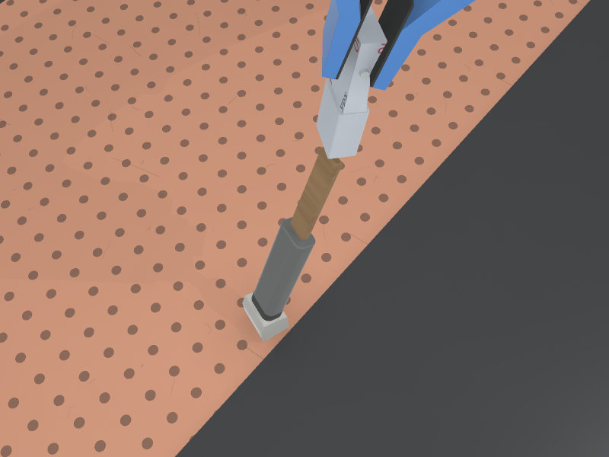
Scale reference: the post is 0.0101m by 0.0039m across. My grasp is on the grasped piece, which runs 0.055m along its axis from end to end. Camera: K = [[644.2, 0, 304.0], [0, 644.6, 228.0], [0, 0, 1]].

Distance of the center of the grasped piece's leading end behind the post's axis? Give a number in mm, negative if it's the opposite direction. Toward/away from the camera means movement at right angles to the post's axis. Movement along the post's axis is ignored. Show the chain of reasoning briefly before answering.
Leading end at (335, 139), post at (332, 154)
Gap along the axis ≈ 6.7 mm
Pushed straight on, it lands at (330, 152)
Its miss has a component of 1.7 px away from the viewer
Scale that way ≈ 1.76 px/mm
Offset = 1.7 / 1.76 = 1.0 mm
=> 1.0
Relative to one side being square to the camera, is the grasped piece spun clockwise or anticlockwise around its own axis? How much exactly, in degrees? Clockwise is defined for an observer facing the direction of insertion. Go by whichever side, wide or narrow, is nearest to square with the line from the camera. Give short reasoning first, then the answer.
Across its leading end, its midline runs from (321, 141) to (349, 138)
Square to the camera, that would run from (321, 136) to (350, 143)
So it's rolled about 28° anticlockwise
=> Anticlockwise, 28 degrees
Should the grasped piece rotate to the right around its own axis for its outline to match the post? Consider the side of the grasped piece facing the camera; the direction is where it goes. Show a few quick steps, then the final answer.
Across its leading end, its midline runs from (321, 141) to (349, 138)
Matched to the post, that would run from (323, 144) to (347, 135)
So it's rolled about 17° to the left
=> Yes
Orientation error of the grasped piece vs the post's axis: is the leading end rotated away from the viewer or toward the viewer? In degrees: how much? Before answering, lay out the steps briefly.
If it were straight, the grasped piece would be seen about 49° from end-on
It's seen about 42° from end-on
Its rear end leans 49 - 42 = 7° toward the viewer, so its leading end points away from the viewer
=> Away, 7 degrees
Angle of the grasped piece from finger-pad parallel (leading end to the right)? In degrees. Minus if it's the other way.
8
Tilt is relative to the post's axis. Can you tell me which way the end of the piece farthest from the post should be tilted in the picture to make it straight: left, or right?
Right
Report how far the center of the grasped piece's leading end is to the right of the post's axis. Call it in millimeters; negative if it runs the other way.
-1.2
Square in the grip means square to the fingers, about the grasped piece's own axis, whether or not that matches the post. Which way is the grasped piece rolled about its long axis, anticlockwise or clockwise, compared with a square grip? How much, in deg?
Anticlockwise, 16 degrees
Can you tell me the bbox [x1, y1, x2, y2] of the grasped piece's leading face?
[315, 121, 356, 159]
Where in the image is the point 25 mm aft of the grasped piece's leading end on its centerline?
(348, 93)
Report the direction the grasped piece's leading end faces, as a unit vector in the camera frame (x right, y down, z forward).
[-0.13, 0.53, 0.83]
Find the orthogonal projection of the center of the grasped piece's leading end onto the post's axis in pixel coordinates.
(337, 142)
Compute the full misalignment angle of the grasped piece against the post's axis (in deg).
9 degrees
